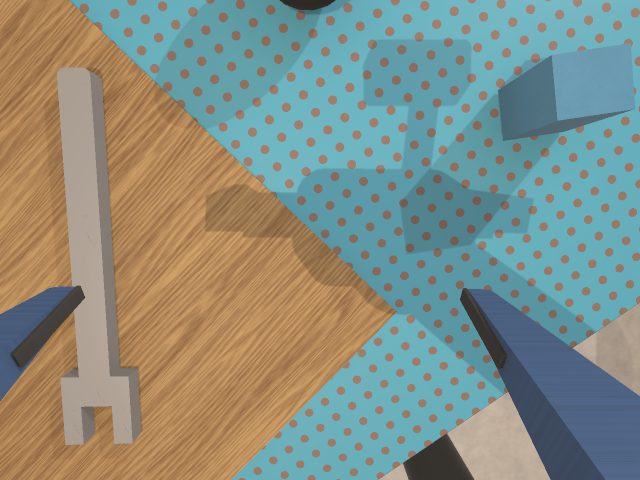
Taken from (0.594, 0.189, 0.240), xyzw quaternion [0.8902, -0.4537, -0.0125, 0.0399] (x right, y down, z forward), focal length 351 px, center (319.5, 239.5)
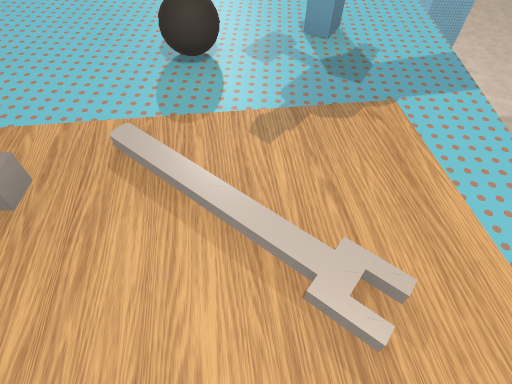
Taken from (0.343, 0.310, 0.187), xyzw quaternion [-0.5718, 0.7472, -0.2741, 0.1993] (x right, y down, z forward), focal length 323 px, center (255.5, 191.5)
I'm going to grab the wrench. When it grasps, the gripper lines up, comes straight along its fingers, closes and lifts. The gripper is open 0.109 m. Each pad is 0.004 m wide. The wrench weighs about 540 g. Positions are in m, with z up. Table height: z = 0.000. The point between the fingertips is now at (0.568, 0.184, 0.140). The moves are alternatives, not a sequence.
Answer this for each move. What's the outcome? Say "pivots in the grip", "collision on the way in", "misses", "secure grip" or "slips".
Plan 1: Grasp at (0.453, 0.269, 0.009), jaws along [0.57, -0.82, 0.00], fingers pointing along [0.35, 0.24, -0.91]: secure grip
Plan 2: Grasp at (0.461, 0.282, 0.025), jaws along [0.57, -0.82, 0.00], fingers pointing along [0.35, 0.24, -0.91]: misses
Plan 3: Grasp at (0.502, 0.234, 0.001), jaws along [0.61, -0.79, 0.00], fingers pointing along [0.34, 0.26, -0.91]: collision on the way in
